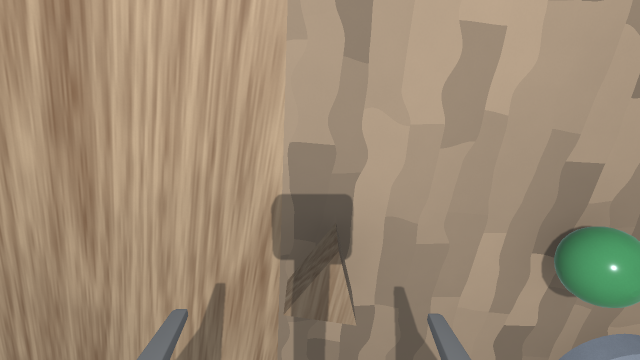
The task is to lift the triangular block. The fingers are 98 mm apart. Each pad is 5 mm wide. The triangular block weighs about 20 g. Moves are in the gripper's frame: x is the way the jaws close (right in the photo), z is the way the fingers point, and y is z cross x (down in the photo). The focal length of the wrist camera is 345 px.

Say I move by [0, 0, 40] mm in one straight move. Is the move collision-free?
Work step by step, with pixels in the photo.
Path of the gripper's tip: [308, 314] to [310, 256]
Height above the table: 76 mm to 37 mm
Nothing is in the way.
Answer: Yes.
